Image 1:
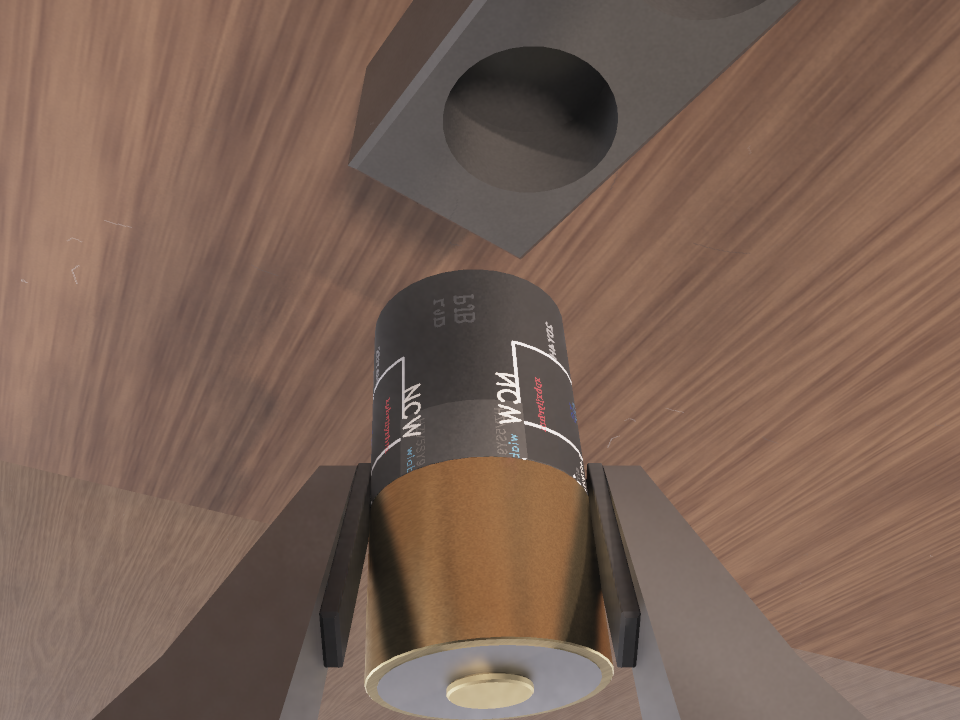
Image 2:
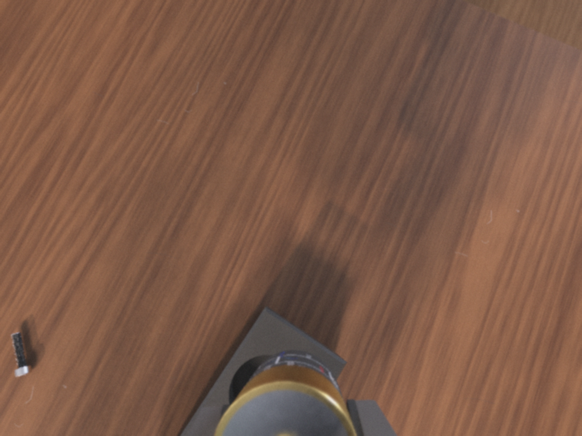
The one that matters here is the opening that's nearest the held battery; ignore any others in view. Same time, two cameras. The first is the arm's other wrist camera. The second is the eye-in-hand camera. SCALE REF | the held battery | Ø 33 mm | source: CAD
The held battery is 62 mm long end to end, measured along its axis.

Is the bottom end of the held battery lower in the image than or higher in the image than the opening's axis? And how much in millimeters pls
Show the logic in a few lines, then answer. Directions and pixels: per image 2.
Tip at (293, 397), opening at (266, 394)
Gap along the axis ≈ 48.3 mm
Pushed straight in, it lands at (289, 374)
Its miss has a component of 20.1 px up in the image
Scale that way ≈ 2.26 px/mm
Offset = 20.1 / 2.26 = 8.9 mm
=> Higher, 8.9 mm

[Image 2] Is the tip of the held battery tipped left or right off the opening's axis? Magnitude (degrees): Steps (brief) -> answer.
Tip at (293, 397)
30 mm back along its center line: (290, 421)
If it were straight, that would be at (298, 421)
The difference has a component of 8.3 px left
At about 3.47 px/mm, that's 8.3 / 3.47 = 2.4 mm
Its tail end leans asin(2.4 / 30) = 5° that way, so its tip points right
=> Right, 5 deg

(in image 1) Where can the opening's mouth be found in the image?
(529, 125)

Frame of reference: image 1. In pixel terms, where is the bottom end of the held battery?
(469, 333)

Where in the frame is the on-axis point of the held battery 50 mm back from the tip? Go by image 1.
(485, 606)

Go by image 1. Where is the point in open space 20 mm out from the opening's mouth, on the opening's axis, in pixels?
(530, 190)

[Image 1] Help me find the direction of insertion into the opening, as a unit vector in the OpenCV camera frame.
[0.03, -0.78, 0.62]

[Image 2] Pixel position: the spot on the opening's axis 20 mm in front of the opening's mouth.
(266, 404)

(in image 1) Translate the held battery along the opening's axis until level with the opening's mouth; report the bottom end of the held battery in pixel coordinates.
(477, 157)

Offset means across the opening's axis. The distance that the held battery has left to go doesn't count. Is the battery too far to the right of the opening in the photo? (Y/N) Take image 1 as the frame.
N

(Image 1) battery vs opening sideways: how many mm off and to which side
10.7 mm, left
